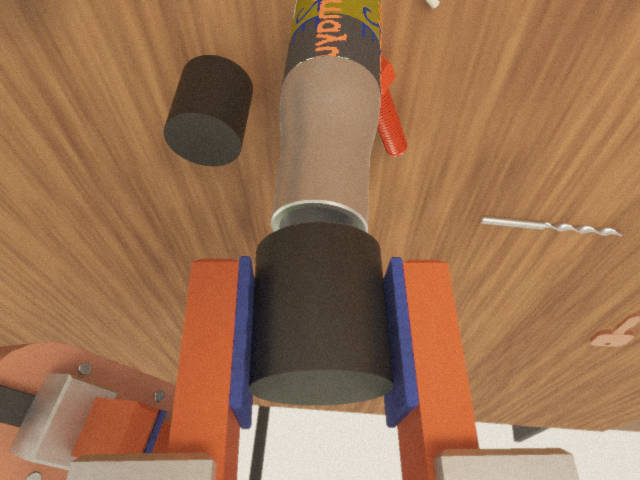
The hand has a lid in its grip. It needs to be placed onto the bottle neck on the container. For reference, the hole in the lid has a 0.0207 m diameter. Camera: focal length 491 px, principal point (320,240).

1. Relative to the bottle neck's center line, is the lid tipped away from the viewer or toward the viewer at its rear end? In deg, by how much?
0 degrees

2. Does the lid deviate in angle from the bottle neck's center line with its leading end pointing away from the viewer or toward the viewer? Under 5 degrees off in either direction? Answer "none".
none

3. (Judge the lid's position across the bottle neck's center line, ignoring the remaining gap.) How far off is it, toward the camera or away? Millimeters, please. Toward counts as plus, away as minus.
+0.8 mm

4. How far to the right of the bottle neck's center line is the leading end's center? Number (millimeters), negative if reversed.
0.3

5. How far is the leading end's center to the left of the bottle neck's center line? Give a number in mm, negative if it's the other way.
-0.3

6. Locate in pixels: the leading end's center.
(318,254)

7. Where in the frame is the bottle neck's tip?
(318,230)

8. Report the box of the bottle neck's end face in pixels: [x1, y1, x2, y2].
[270, 201, 367, 254]

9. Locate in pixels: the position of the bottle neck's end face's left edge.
(270,225)

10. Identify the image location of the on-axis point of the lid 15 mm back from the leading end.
(319,328)

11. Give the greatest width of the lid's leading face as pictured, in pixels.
124

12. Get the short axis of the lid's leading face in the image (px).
60

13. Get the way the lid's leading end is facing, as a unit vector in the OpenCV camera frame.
[-0.02, -0.86, 0.51]

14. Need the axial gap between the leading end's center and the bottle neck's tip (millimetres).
6.0

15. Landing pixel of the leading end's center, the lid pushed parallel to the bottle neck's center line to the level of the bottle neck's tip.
(320,228)
